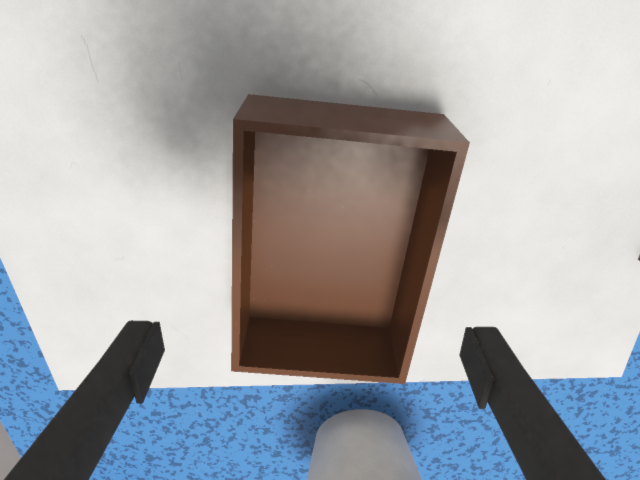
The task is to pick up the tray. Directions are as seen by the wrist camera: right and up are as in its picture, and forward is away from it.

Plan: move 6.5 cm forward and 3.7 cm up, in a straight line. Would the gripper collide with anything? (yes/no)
yes
